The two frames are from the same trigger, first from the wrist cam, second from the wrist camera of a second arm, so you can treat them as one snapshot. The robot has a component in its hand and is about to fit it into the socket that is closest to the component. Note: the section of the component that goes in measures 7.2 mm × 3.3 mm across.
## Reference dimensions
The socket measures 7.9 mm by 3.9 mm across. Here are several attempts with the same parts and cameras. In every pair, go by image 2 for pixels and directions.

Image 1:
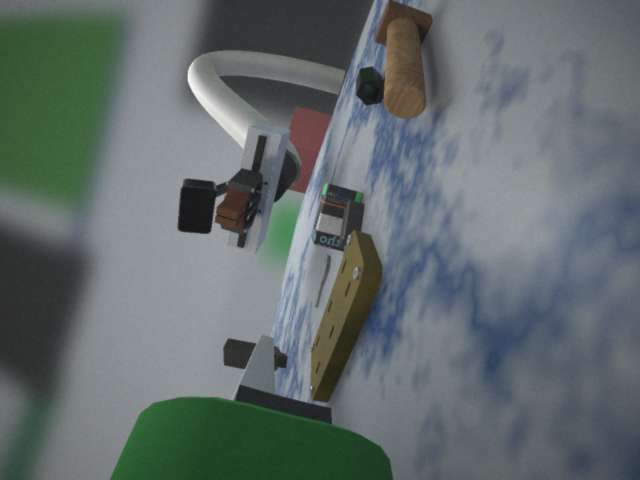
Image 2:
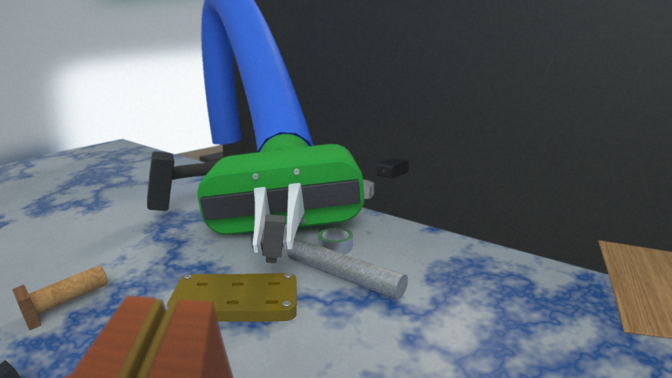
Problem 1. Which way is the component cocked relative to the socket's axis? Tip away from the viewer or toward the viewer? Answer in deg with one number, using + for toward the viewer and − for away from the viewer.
-6
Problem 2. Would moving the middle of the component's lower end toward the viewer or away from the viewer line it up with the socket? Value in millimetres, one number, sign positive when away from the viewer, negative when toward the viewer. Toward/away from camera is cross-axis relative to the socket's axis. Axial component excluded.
-1.3
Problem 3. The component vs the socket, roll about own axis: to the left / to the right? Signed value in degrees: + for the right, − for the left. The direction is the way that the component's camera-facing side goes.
4
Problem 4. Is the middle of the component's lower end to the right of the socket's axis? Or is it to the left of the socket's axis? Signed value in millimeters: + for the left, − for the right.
0.6

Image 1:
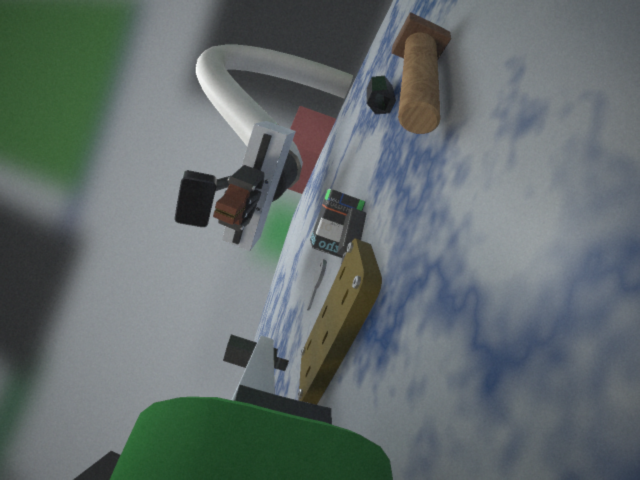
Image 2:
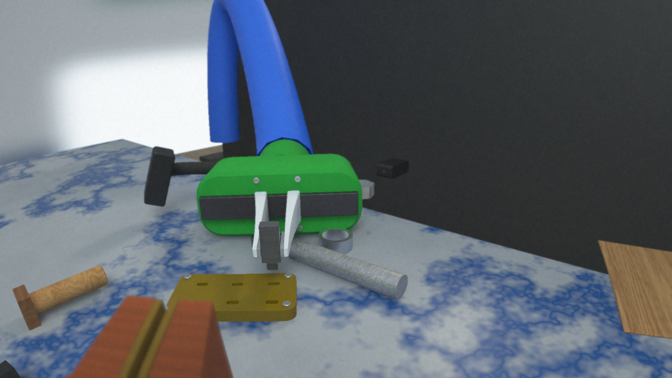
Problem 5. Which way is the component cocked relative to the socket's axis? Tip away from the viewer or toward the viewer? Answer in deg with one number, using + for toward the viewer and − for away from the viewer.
0
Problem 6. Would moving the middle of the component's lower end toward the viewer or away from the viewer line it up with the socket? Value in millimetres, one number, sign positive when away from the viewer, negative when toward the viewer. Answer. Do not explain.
0.0
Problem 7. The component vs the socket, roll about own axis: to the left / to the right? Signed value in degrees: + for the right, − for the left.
0
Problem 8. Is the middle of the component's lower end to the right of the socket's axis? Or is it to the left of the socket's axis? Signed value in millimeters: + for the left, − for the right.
0.0
